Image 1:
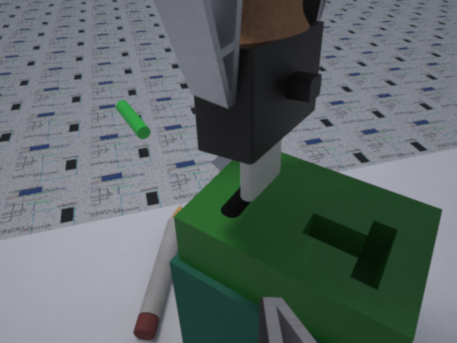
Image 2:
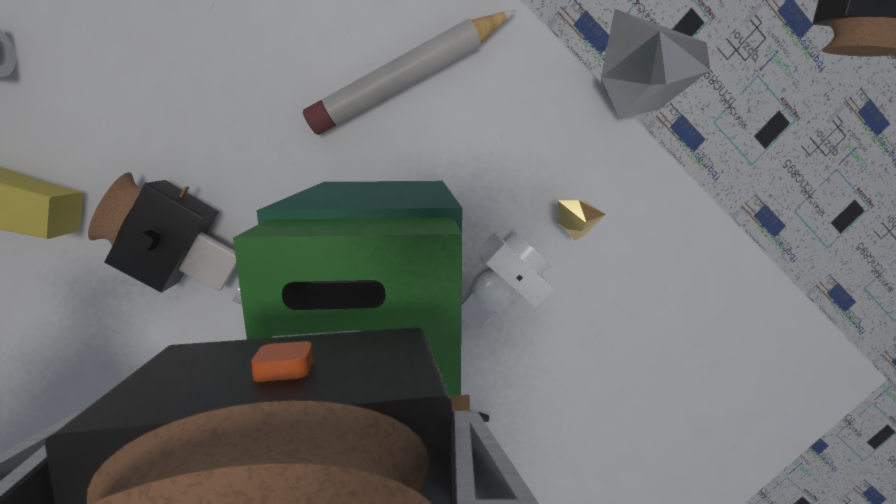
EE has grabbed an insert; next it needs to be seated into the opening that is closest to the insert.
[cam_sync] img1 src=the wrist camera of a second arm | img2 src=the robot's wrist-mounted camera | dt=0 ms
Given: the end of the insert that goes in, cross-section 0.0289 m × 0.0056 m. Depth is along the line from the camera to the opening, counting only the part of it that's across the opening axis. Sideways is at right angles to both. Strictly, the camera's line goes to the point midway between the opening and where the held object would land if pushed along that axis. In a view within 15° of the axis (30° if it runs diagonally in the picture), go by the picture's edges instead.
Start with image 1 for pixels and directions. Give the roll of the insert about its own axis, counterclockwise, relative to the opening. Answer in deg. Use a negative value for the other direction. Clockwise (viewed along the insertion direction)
0
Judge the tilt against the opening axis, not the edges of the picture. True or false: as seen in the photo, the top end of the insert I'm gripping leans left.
True
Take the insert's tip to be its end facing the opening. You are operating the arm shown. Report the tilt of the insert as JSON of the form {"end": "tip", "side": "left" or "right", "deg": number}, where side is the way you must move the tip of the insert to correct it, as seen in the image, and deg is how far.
{"end": "tip", "side": "left", "deg": 3}
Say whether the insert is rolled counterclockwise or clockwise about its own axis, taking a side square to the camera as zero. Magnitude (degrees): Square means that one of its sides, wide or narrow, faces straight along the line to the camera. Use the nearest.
27° clockwise
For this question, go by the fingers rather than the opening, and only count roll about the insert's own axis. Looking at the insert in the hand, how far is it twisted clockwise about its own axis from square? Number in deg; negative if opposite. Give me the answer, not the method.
-1
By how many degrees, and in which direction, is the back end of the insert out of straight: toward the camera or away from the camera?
8°, away from the camera
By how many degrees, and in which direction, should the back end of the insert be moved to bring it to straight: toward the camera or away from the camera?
8°, toward the camera
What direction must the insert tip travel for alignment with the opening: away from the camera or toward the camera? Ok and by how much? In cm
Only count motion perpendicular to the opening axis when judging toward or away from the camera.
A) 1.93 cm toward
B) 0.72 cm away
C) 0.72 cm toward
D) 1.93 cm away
B
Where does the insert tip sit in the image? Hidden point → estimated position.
(261, 184)
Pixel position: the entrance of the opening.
(244, 195)
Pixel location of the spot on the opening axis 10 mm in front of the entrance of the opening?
(245, 179)
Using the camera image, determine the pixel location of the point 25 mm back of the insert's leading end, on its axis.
(262, 131)
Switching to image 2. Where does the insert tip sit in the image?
(317, 341)
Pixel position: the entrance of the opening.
(334, 295)
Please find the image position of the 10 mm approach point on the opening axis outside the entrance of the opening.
(328, 306)
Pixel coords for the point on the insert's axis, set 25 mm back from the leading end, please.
(304, 377)
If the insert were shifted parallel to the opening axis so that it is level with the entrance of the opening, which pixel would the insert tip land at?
(326, 323)
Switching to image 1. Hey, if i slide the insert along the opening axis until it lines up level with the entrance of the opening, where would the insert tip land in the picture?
(259, 206)
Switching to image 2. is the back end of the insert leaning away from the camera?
no
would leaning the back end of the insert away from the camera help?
yes
